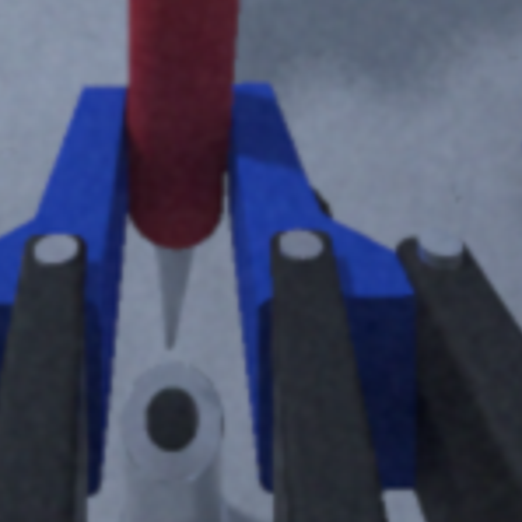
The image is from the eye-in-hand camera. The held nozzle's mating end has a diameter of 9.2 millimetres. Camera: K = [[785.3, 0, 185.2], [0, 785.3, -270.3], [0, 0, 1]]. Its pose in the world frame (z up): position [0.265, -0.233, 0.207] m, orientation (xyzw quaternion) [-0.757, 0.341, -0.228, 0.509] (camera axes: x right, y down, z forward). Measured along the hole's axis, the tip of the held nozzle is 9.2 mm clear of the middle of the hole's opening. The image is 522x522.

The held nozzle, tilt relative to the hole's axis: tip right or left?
Left
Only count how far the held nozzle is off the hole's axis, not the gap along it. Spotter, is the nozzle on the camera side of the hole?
No
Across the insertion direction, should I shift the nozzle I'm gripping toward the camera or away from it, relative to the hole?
I should shift it toward the camera.
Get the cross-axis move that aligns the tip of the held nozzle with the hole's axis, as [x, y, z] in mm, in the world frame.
[-4.7, -4.8, 0.0]
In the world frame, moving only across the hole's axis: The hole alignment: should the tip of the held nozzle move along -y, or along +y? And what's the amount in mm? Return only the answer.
-y, 4.8 mm
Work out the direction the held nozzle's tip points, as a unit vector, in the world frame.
[-0.02, 0.03, -1.00]
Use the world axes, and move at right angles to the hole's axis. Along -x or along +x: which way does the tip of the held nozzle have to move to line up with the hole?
-x
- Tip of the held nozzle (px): (169, 344)
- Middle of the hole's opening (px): (172, 418)
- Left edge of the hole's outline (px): (144, 419)
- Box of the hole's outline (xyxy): [144, 386, 199, 452]
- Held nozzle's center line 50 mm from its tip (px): (178, 148)
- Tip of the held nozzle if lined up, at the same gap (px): (171, 387)
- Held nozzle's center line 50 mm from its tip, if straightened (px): (166, 145)
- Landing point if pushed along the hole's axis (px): (170, 375)
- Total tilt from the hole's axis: 2 degrees
